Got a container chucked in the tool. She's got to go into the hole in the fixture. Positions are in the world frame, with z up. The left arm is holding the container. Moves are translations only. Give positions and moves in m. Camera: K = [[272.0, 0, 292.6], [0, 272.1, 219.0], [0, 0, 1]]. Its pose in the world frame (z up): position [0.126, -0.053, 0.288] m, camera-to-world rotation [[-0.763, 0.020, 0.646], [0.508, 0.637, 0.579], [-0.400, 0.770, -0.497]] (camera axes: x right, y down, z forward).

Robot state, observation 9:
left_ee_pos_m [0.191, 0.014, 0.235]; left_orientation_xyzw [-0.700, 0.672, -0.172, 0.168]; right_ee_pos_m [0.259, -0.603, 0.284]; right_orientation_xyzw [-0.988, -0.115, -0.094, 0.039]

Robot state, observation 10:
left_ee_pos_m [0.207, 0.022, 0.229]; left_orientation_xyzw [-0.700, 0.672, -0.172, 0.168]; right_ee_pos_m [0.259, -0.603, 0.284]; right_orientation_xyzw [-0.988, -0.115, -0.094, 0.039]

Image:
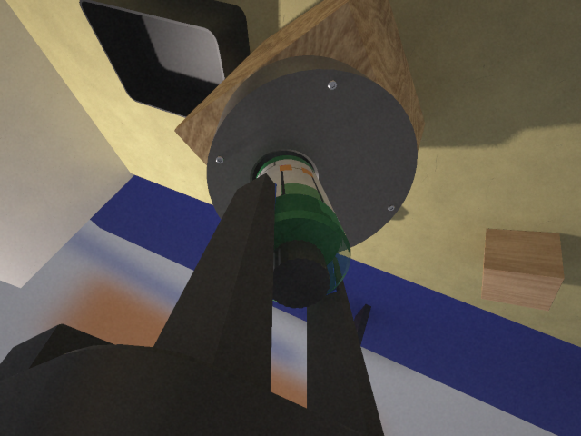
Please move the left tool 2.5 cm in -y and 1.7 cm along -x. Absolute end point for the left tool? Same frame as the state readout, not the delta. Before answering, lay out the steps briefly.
Now at [0.207, 0.022, 0.229]
Move by [-0.017, -0.025, 0.000]
x: 0.207 - 0.017 = 0.190
y: 0.022 - 0.025 = -0.003
z: 0.229 + 0.000 = 0.229
Answer: [0.190, -0.003, 0.229]
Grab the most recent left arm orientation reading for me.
[-0.700, 0.672, -0.172, 0.168]
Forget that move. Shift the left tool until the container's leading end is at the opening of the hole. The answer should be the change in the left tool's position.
[0.004, 0.000, -0.004]
